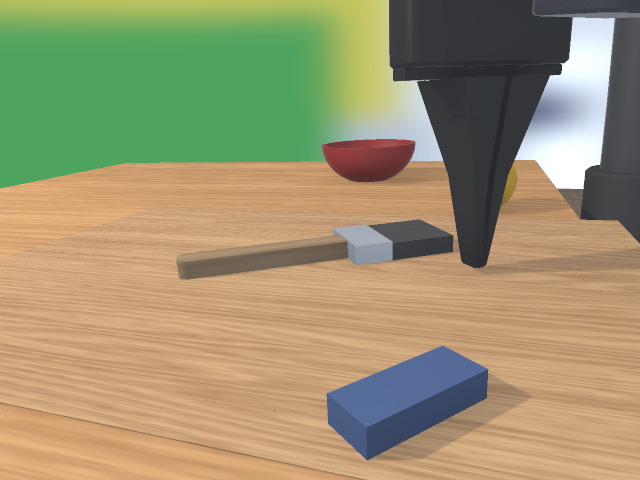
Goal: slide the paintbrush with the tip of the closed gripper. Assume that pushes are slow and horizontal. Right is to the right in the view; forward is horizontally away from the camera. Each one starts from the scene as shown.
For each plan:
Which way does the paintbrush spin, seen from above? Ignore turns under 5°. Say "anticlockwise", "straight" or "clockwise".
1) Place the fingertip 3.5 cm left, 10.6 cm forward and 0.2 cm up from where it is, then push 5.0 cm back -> clockwise
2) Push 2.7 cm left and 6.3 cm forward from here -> anticlockwise
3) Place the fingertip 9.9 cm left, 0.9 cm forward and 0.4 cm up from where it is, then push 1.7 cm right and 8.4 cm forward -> clockwise
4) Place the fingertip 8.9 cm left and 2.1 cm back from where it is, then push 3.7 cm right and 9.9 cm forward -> anticlockwise
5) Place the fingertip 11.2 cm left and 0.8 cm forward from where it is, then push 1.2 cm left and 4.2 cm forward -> clockwise
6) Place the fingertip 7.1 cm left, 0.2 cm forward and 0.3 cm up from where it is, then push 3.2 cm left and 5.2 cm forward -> clockwise
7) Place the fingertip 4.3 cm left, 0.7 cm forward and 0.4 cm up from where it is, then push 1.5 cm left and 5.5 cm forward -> anticlockwise
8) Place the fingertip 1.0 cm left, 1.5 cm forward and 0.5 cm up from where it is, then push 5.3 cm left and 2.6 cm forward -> anticlockwise
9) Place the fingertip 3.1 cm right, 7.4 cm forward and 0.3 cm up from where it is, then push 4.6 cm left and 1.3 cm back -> straight
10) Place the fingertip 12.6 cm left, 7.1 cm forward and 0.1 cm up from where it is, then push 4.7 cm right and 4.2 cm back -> anticlockwise
